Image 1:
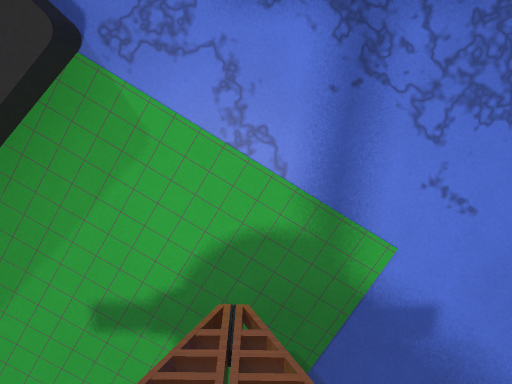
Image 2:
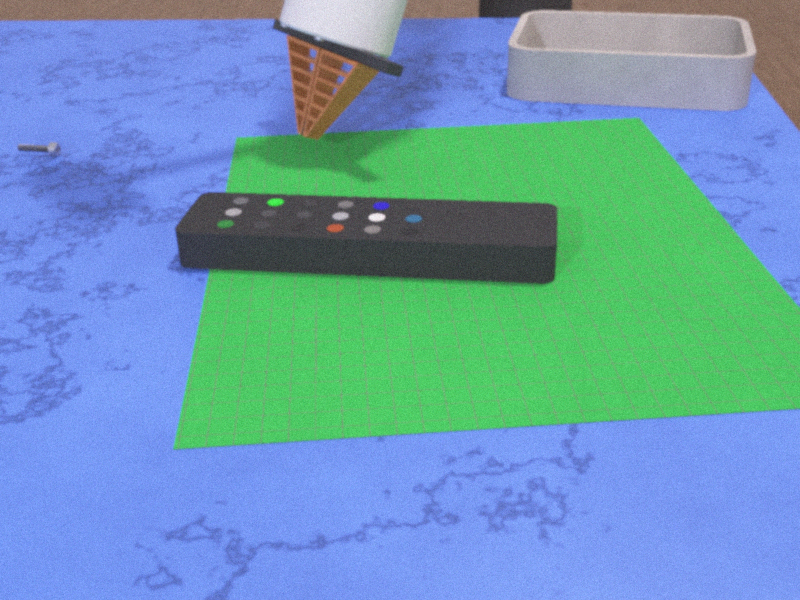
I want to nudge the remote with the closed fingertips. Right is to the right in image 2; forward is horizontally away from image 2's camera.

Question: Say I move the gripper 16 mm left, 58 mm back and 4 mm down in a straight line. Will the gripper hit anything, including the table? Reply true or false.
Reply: false
